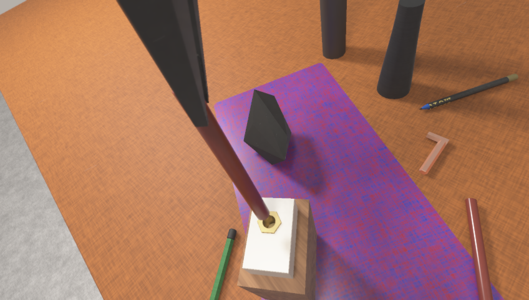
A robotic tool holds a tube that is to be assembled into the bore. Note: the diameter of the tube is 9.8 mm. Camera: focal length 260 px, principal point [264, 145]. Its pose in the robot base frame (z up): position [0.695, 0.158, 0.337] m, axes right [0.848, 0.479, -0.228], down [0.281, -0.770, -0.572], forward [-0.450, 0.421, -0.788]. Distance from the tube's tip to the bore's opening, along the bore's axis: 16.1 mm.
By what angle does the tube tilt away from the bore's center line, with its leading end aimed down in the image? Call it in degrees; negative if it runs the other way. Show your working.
Leading end at [262, 213]
50 mm back along its center line: [236, 172]
If it were straight, that would be at [241, 179]
The difference has a component of 8.8 px up in the image
At about 1.6 px/mm, that's 8.8 / 1.6 = 5.5 mm
Its top leans asin(5.5 / 50) = 6° that way, so its leading end points down in the image
So: 6
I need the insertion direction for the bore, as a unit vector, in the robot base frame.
[0.00, 0.00, -1.00]
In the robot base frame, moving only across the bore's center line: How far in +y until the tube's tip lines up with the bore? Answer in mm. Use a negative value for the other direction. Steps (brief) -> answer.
Move right ≈ 0.7 mm, along [0.87, 0.49, 0.00]
Move down in the image ≈ -0.1 mm, along [0.49, -0.87, 0.00]
y: 0.7 × 0.49 + -0.1 × -0.87 = 0.4 mm
So: 0.4
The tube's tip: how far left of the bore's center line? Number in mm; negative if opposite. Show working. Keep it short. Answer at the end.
Leading end at [262, 213], bore at [268, 221]
Gap along the axis ≈ 16.1 mm
Pushed straight in, it lands at [268, 221]
Its miss has a component of 1.0 px left
Scale that way ≈ 1.32 px/mm
Offset = 1.0 / 1.32 = 0.8 mm
So: 0.8
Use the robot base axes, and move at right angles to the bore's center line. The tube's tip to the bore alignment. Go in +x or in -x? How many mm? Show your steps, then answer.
Move right ≈ 0.7 mm, along [0.87, 0.49, 0.00]
Move down in the image ≈ -0.1 mm, along [0.49, -0.87, 0.00]
x: 0.7 × 0.87 + -0.1 × 0.49 = 0.6 mm
So: +x, 0.6 mm
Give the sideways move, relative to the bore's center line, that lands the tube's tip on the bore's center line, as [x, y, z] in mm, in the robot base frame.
[0.6, 0.4, 0.0]
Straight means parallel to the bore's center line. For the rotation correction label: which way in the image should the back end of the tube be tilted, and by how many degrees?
Right, 4°
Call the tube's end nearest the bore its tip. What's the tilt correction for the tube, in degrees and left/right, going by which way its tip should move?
4° left
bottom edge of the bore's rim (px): [269, 228]
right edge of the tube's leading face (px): [269, 212]
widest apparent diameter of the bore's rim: 14 px
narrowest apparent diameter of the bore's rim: 13 px
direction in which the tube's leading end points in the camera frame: [0.29, 0.65, 0.71]
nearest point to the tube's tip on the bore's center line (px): [263, 213]
